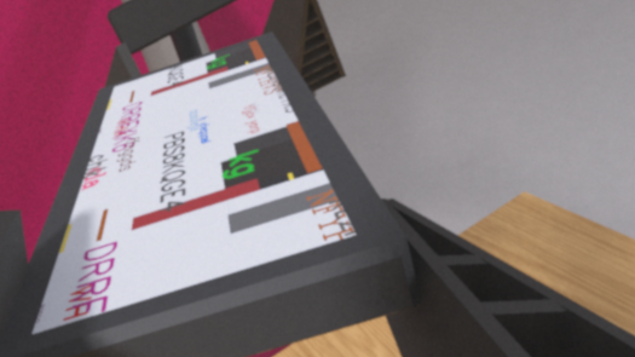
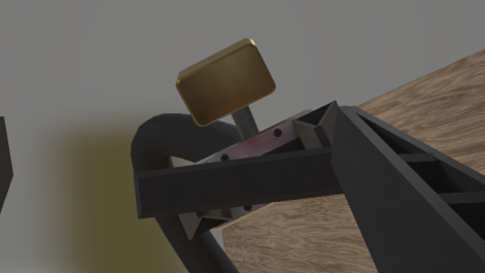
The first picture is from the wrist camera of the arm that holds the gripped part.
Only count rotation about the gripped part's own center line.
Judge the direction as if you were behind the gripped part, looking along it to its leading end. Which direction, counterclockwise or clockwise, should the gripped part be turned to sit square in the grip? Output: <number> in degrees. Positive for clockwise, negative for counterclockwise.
18
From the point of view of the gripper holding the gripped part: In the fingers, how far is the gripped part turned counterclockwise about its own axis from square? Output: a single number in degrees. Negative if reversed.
18
